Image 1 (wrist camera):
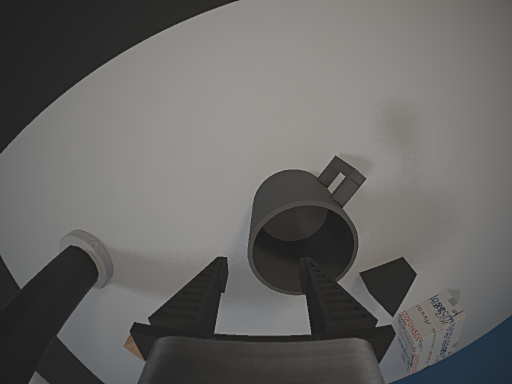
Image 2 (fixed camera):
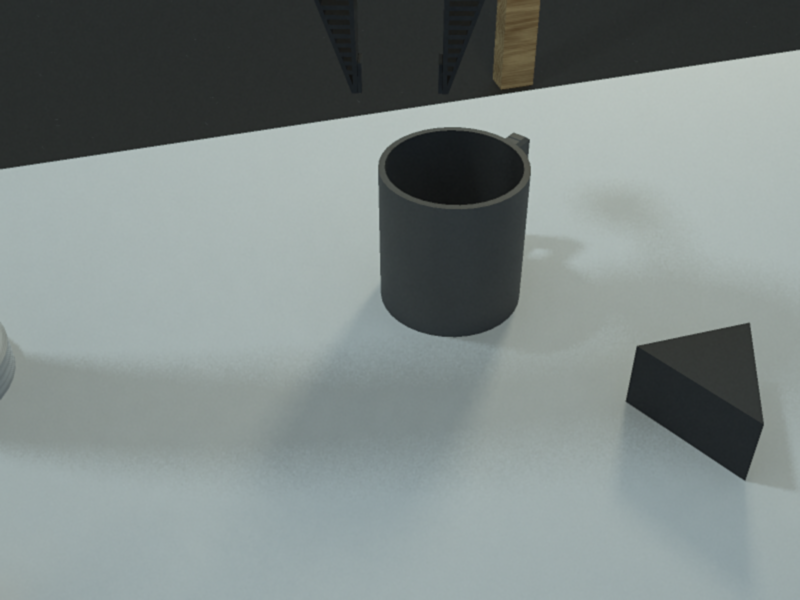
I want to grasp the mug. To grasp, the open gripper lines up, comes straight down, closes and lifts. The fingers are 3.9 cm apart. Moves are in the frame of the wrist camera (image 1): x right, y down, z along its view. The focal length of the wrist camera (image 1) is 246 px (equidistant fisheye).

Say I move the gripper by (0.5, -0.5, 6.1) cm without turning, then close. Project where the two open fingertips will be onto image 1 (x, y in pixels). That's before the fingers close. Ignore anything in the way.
(243, 236) and (292, 236)

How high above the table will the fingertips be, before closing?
6.3 cm

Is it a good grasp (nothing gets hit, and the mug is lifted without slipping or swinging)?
Yes.

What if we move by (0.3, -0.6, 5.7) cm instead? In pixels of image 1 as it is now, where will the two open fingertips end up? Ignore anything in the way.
(239, 236) and (290, 236)

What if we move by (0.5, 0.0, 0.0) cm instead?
(237, 265) and (308, 265)

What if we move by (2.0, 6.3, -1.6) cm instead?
(264, 372) and (331, 369)

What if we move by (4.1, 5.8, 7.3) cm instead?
(285, 302) and (327, 300)

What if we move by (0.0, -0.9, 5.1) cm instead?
(235, 234) and (287, 234)

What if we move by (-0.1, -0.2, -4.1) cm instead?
(212, 291) and (314, 291)

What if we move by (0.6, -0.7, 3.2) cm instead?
(242, 242) and (300, 242)

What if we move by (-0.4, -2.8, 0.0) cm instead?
(219, 214) and (293, 214)
